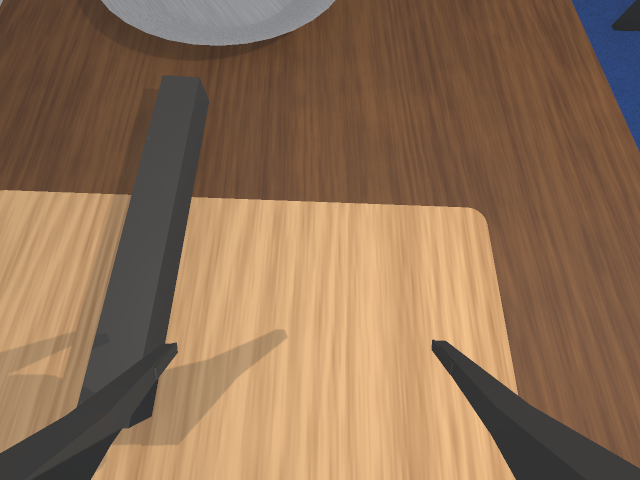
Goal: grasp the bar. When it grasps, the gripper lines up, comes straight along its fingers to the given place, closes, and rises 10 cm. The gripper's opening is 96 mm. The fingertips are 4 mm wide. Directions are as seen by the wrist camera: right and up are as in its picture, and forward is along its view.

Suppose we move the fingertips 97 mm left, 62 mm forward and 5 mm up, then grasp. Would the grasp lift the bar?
Yes.

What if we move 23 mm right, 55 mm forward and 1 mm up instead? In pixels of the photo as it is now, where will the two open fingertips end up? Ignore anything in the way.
(266, 309) and (433, 308)

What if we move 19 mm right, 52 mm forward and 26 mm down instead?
(258, 358) and (429, 356)

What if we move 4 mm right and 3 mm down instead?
(187, 356) and (440, 353)

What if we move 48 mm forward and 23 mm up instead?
(221, 270) and (397, 270)

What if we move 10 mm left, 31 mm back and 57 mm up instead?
(83, 176) and (440, 181)
